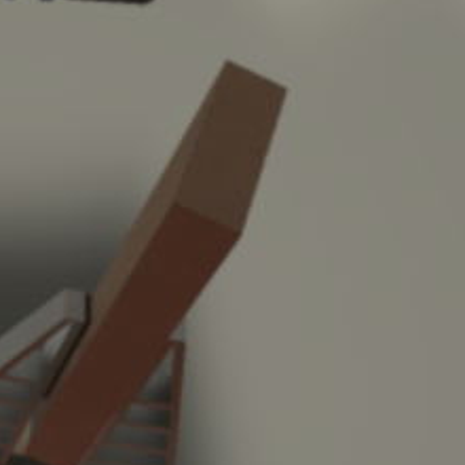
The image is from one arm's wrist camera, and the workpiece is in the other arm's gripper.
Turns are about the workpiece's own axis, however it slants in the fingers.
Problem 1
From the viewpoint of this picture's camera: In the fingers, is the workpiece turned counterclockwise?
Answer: no
